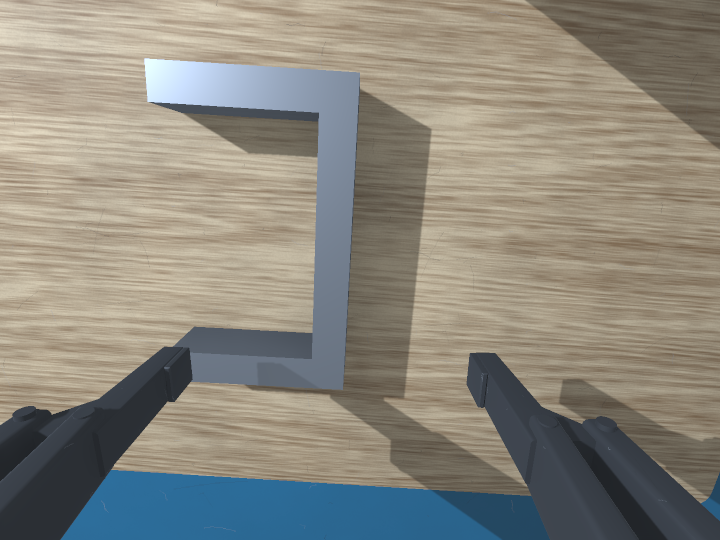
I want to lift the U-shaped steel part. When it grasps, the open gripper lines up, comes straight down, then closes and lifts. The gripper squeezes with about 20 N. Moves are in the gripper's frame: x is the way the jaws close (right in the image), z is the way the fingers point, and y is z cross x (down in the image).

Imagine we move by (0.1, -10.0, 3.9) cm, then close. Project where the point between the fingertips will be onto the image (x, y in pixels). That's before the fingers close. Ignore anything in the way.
(340, 96)

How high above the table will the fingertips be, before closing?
1.3 cm

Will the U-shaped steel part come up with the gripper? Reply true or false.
false

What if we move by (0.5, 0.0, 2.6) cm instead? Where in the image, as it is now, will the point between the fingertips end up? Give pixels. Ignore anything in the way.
(345, 336)

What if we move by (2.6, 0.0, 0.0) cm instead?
(399, 367)

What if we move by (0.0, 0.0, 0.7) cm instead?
(331, 357)

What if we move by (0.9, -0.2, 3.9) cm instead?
(354, 321)

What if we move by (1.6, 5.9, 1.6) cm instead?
(368, 465)

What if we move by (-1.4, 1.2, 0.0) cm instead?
(293, 394)

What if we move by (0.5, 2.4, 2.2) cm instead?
(344, 388)

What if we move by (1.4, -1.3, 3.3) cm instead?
(367, 304)
